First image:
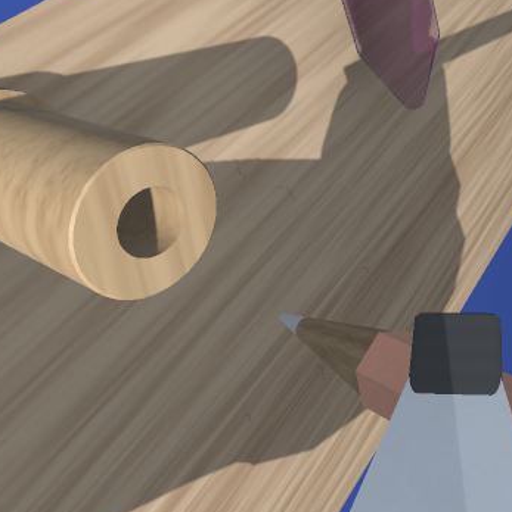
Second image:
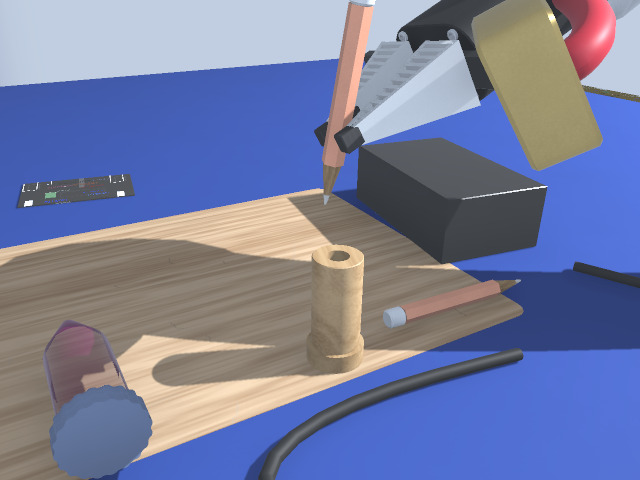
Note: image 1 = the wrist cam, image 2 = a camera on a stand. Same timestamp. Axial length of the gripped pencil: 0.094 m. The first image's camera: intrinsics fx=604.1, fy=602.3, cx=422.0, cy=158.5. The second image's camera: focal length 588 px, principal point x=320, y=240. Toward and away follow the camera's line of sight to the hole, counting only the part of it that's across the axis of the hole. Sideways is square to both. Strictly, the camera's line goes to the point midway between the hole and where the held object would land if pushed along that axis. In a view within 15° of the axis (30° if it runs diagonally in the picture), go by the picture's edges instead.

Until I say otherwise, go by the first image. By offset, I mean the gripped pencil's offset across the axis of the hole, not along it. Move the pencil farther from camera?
No
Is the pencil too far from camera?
Yes
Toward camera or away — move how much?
11 mm toward the camera.
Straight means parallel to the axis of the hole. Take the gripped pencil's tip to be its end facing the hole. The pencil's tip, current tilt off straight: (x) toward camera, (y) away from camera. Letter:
y
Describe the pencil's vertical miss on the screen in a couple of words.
Too far down
